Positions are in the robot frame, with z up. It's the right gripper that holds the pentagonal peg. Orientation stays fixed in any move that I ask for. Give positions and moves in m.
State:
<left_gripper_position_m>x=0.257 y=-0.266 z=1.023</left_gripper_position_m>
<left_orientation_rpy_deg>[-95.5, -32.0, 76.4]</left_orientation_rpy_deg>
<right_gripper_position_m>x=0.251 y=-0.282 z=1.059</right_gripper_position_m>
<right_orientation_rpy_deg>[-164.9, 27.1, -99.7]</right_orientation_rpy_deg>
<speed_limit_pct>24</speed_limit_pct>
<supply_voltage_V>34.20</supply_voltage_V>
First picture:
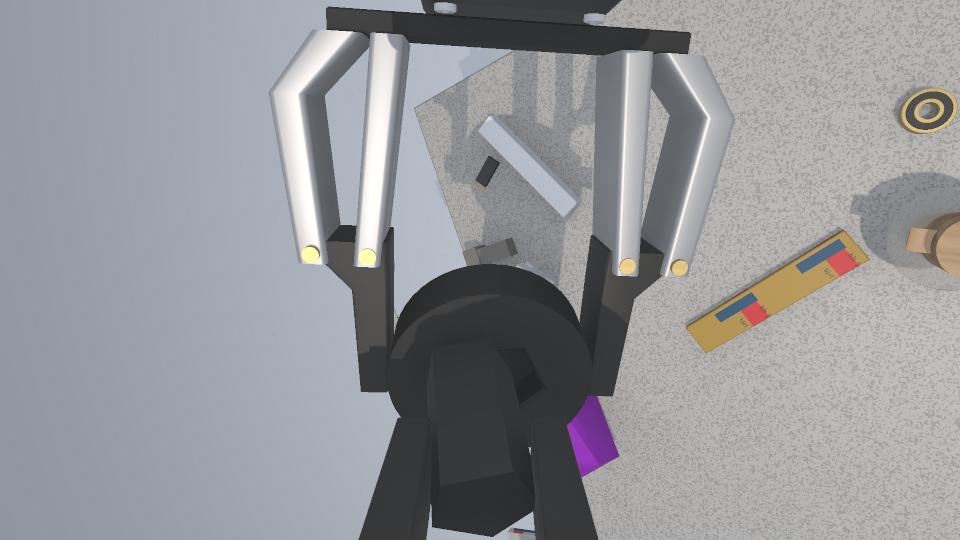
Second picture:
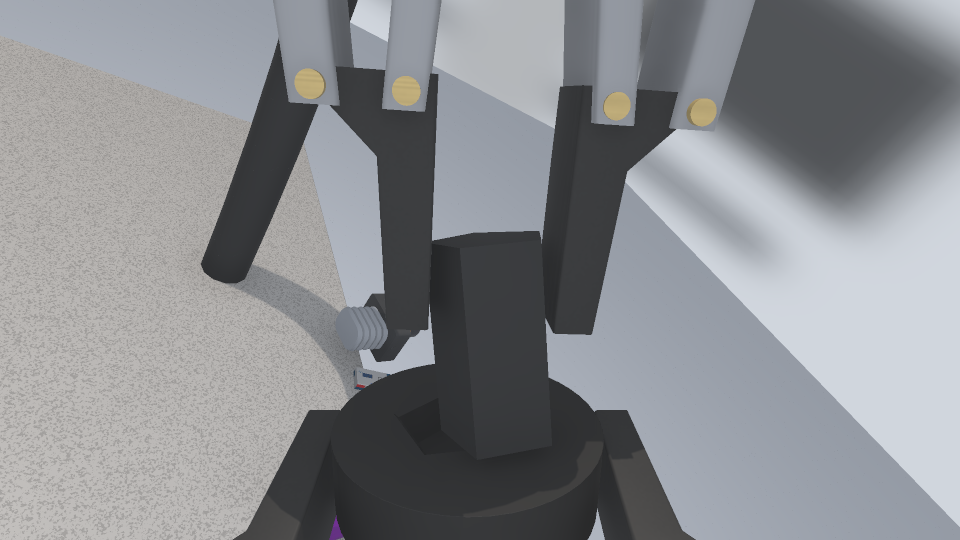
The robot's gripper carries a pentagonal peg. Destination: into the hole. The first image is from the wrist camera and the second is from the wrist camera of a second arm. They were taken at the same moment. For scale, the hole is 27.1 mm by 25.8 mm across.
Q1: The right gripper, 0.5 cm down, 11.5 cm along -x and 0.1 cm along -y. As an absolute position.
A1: x=0.136 y=-0.283 z=1.054
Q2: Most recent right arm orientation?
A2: [-164.9, 27.1, -99.7]
